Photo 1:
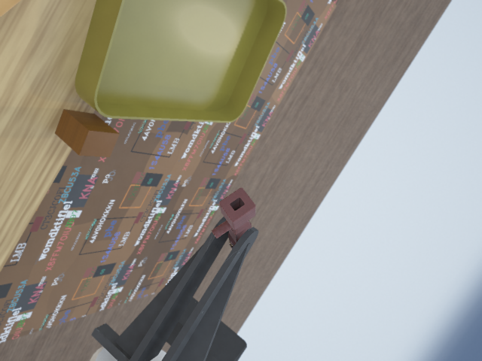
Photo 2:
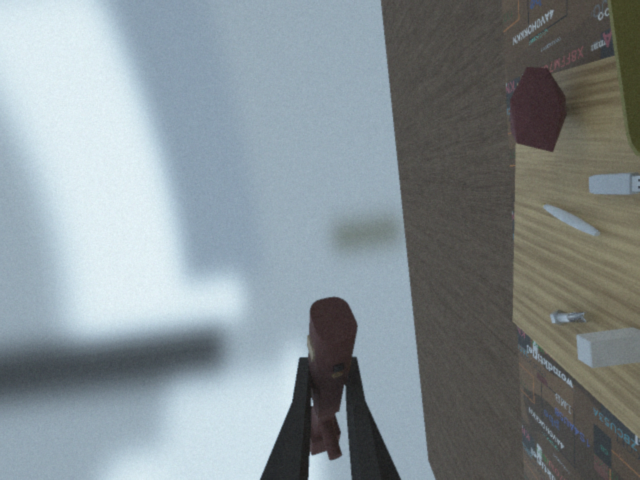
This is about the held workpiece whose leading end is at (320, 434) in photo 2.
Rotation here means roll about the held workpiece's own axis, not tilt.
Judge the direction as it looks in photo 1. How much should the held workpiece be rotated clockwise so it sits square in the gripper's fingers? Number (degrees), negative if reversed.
-17
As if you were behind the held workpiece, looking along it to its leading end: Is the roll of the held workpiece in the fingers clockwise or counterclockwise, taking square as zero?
counterclockwise
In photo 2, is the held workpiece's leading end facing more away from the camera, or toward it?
away
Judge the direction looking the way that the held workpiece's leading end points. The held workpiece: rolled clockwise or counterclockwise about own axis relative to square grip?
counterclockwise
